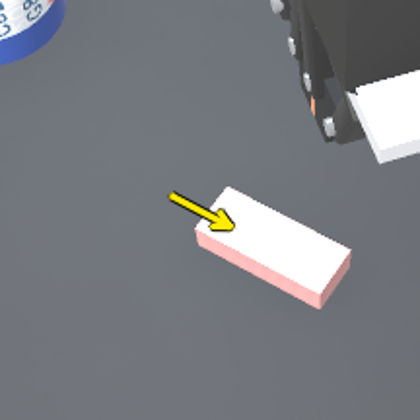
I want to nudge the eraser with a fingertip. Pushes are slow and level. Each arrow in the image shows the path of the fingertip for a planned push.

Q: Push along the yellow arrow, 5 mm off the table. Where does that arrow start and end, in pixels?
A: From (172, 196) to (230, 226)

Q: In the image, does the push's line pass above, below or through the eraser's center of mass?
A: Through it

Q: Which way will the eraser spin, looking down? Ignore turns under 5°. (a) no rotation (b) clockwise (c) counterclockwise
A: a
